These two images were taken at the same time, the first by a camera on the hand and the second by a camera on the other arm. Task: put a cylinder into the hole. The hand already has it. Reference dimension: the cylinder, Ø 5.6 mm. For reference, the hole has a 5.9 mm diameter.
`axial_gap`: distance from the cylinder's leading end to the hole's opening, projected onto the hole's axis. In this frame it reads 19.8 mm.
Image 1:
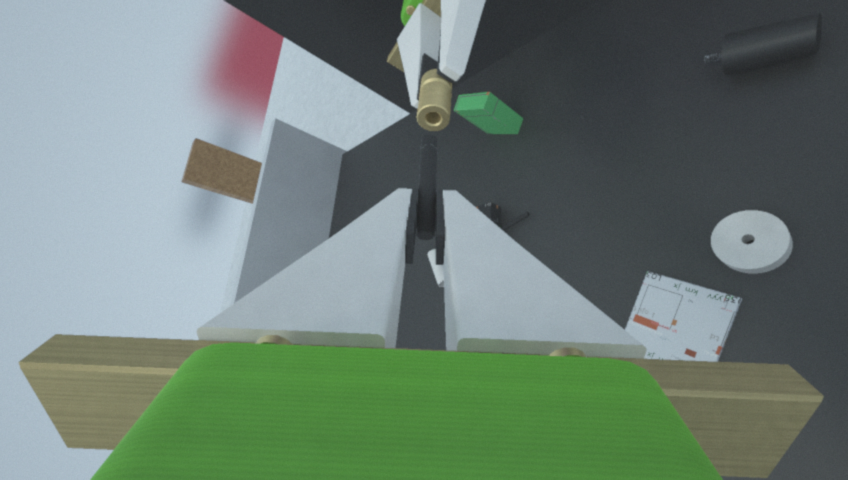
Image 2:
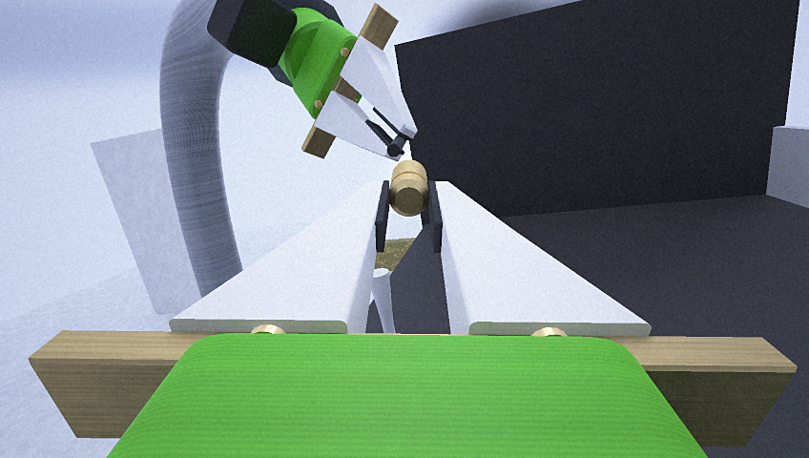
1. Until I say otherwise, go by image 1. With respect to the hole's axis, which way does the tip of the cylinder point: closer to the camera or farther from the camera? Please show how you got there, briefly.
Tip at (429, 139)
30 mm back along its center line: (426, 216)
If it were straight, that would be at (422, 210)
The difference has a component of 6.1 px farther from the camera
At about 1.97 px/mm, that's 6.1 / 1.97 = 3.1 mm
Its back end leans asin(3.1 / 30) = 6° that way, so its tip points closer to the camera
Answer: closer

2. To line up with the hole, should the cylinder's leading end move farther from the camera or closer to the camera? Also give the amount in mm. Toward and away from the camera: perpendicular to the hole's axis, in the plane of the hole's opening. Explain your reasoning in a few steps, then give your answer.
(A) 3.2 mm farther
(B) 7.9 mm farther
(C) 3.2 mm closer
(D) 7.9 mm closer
Image 1: tip at (429, 139), hole at (433, 118)
Image 2: tip at (393, 150), hole at (409, 176)
Let g be the gap along the axis, d the offset away from image 1's camera, and s the offset to the right in image 1
s ≈ -0.7 mm
In image 1 it looks 6.7 mm out along the axis: 0.64 g + 0.76 d = 6.7
In image 2 it looks -6.5 mm across the axis (right is positive): 0.87 d - 0.5 s = -6.5
Solving: g = 19.8 mm, d = -7.9 mm
Answer: B
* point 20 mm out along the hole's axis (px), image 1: (429, 156)
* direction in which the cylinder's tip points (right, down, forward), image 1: [0.04, -0.90, 0.44]
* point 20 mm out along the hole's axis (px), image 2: (409, 161)
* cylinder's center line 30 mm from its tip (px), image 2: (400, 140)
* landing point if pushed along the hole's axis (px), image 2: (391, 164)
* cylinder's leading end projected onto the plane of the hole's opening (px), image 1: (433, 101)

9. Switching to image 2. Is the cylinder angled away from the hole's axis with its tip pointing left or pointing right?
left

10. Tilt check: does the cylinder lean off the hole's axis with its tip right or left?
left

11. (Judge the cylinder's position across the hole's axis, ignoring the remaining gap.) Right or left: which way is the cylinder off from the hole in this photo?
It's off to the left.

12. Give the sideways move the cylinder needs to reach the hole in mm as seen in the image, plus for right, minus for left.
+6.9 mm
